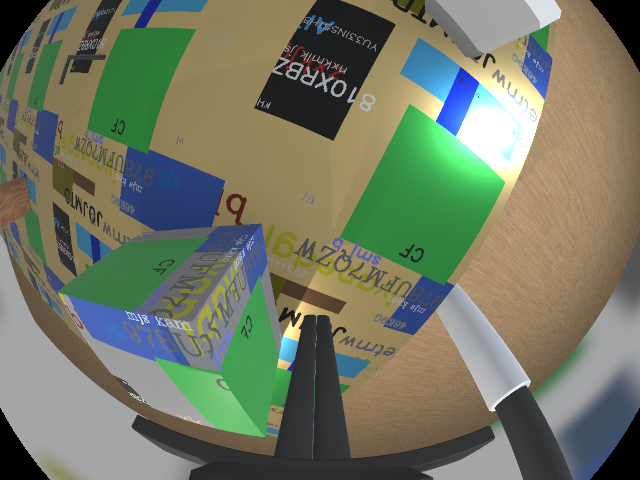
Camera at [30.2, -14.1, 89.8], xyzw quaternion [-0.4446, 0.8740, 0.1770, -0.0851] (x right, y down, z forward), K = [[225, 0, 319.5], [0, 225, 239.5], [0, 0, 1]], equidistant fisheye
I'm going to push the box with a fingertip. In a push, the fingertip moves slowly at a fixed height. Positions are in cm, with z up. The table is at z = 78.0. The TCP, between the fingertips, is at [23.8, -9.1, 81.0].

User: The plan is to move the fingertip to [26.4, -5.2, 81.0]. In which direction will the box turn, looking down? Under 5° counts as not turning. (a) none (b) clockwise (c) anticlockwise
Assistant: a

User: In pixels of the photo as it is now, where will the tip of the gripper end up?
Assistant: [232, 316]

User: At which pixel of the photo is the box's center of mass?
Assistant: [183, 327]
